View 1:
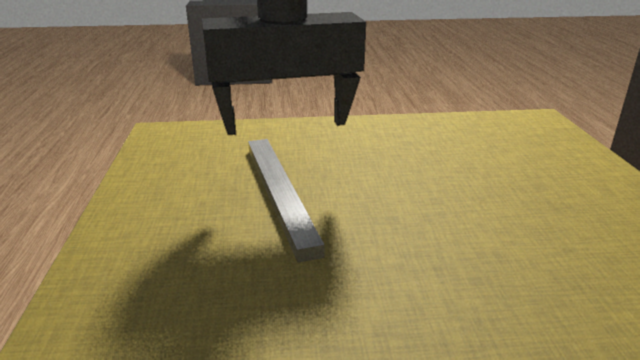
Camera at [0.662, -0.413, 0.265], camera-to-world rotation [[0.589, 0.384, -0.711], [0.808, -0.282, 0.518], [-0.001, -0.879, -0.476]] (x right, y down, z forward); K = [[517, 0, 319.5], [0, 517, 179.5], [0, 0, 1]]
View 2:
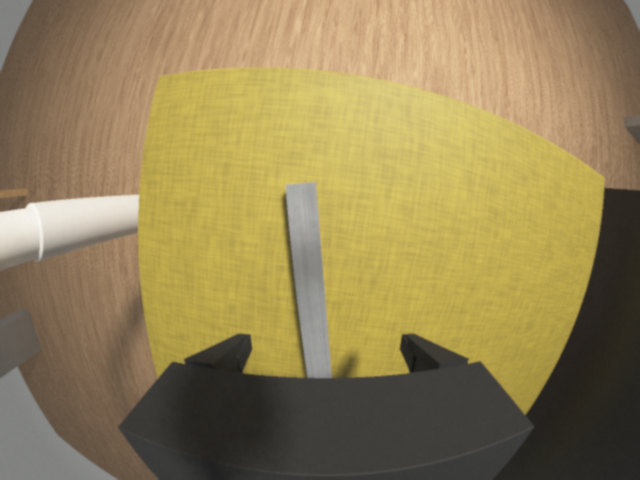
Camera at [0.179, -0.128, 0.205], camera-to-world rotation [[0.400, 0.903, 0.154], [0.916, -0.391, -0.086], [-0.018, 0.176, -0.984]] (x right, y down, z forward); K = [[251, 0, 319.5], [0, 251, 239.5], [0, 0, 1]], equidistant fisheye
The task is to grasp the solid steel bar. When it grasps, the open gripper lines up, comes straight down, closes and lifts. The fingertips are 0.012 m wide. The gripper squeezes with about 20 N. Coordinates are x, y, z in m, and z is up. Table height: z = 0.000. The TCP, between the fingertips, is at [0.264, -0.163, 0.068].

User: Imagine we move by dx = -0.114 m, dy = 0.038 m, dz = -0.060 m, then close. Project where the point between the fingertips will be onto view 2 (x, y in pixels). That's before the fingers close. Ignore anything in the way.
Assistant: [312, 161]

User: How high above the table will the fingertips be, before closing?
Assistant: 0.008 m

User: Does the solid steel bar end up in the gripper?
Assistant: No.
